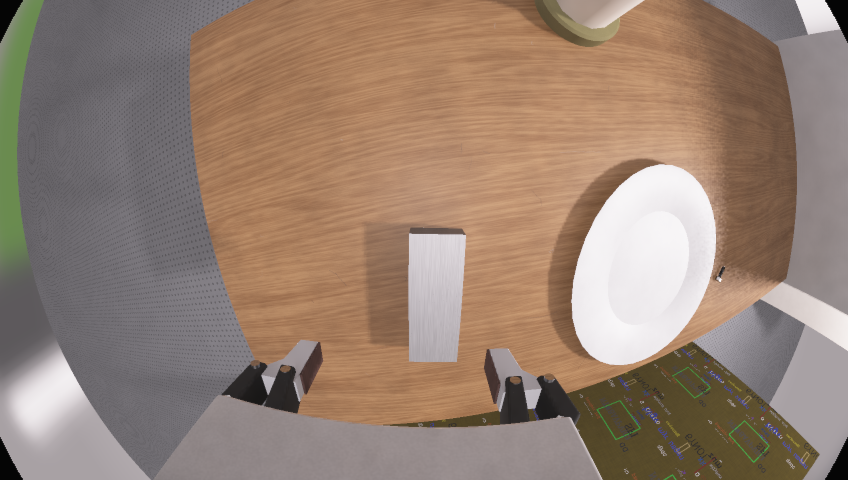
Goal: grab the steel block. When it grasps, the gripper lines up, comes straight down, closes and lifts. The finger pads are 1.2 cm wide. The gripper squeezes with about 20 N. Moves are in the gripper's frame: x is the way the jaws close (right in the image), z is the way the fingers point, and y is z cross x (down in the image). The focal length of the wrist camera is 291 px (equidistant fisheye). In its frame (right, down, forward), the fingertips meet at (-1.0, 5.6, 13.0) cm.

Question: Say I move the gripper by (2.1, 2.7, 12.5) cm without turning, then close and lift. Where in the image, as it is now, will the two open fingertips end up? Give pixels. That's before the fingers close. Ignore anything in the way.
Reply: (391, 298) and (479, 300)

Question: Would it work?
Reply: Yes.

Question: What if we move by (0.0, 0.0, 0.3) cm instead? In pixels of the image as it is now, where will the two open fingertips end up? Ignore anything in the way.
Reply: (323, 348) and (484, 355)

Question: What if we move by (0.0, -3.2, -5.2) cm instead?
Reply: (259, 360) and (530, 374)
